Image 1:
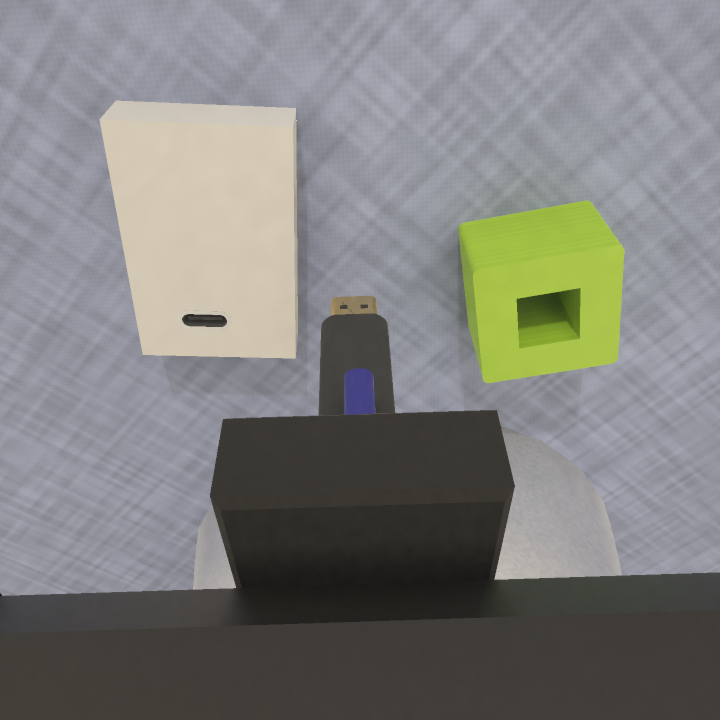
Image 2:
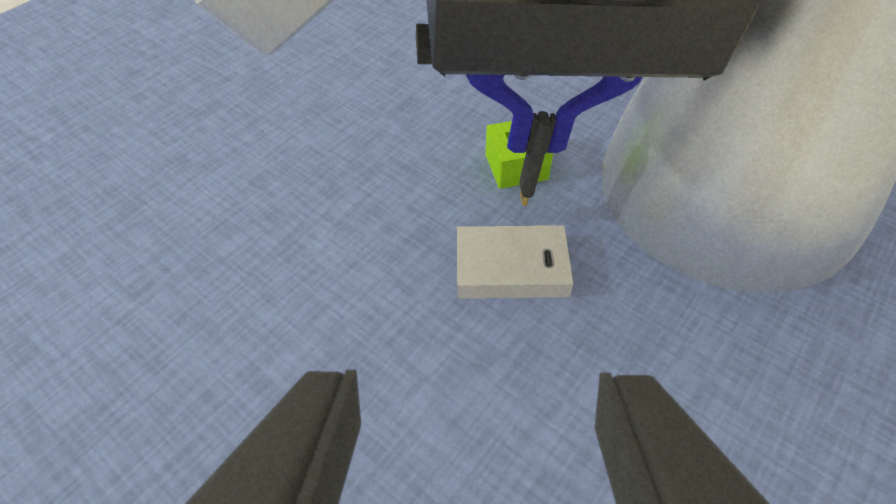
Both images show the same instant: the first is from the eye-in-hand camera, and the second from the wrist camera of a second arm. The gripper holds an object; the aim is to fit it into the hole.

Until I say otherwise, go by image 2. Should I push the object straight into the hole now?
Not yet. Tilt the object's tail end 5.0° left, pivoting on its leading end. Roll it 4.2° clockwise, as seen from its tail end. Shift the object 14 mm right and 26 mm towards the camera. Then push it straight in.
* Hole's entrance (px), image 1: (204, 320)
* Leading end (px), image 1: (353, 300)
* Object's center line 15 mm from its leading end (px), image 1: (355, 355)
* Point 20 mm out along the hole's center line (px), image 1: (186, 386)
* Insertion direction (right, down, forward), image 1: [-0.03, -0.61, 0.79]
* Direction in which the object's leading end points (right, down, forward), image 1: [-0.02, -0.68, 0.74]
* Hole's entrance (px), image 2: (548, 258)
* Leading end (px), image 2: (523, 199)
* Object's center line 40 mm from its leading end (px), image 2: (541, 130)
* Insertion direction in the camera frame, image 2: [0.02, 0.60, 0.80]
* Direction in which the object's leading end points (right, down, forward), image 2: [-0.07, 0.60, 0.80]
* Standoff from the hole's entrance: 5 mm
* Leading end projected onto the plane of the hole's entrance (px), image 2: (522, 206)
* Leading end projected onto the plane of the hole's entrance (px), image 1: (353, 287)

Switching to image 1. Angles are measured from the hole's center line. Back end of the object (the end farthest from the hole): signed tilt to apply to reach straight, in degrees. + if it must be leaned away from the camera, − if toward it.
-5.0°
